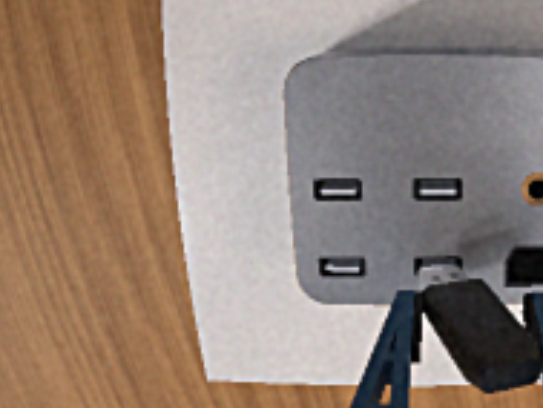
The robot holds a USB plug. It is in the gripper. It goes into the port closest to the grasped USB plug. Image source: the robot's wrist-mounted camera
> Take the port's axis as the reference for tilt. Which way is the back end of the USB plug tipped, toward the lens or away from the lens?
Away from the lens

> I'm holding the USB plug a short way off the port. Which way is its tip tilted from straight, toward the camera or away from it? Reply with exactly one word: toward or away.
toward

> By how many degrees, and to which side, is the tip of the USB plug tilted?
19.7° to the left
